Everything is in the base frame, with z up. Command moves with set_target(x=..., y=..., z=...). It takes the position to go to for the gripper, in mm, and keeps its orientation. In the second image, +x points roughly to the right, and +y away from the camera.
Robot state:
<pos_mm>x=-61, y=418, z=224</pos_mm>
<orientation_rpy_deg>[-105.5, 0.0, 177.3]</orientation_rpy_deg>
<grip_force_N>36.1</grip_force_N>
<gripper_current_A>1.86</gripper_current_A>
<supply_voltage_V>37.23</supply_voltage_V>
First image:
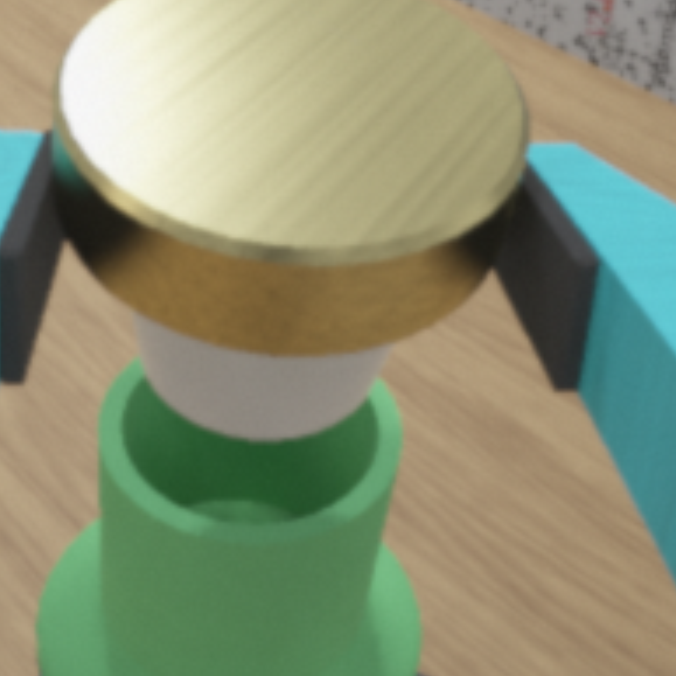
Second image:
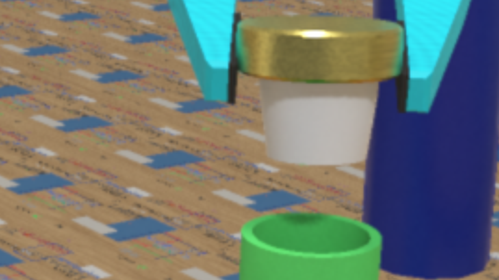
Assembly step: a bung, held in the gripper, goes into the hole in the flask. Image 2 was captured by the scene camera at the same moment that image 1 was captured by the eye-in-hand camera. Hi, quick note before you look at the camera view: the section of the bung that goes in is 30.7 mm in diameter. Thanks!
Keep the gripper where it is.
set_target(x=-61, y=418, z=224)
